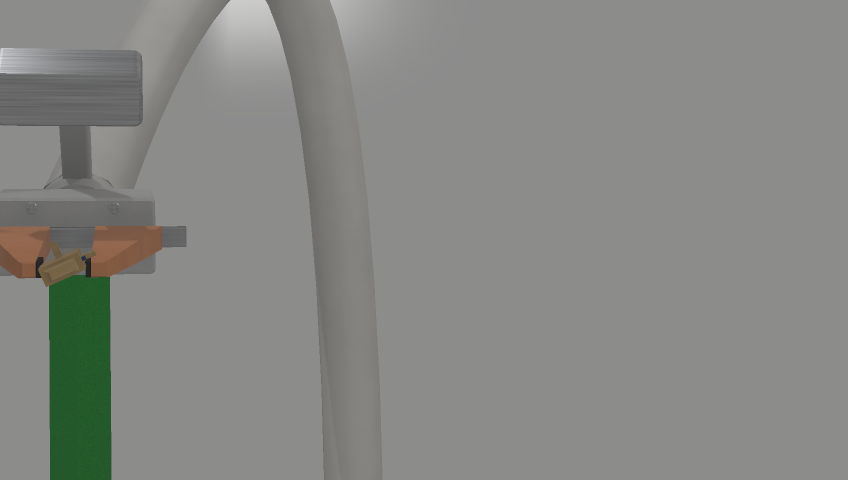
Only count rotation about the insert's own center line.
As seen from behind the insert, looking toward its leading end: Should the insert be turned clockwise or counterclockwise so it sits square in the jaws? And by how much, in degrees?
Counterclockwise, 23.8 deg
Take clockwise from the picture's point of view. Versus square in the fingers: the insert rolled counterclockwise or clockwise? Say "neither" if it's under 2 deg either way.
Counterclockwise
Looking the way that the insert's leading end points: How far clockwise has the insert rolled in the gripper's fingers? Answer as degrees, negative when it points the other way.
23.8
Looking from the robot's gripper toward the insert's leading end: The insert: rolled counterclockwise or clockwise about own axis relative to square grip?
Clockwise
